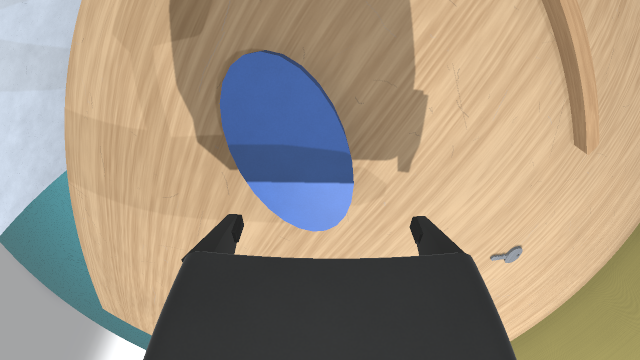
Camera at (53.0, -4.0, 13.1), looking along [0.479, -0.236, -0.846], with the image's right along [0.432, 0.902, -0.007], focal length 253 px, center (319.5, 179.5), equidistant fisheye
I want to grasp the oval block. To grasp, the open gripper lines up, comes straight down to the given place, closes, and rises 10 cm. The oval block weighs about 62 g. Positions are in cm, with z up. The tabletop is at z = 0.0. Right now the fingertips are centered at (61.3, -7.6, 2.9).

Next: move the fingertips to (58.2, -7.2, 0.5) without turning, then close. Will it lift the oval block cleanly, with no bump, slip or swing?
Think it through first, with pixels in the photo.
Open fingertips: (228, 151) and (391, 153)
Their height above the table: 0.5 cm
Way in: clear.
The fingers overlap it by 0.8 cm from their tips.
Width at the pads: 6.5 cm
Once gripped, the pads press on it about 10° from head-on.
Weight: about 62 g
Center of mass: (291, 150), 0.1 cm horizontally from the middle of where it's gripped
The pads can hold that.
Answer: Yes

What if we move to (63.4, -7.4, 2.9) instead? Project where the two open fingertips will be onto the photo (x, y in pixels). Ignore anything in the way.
(266, 243) and (420, 243)

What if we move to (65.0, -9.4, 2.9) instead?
(255, 266) and (395, 267)
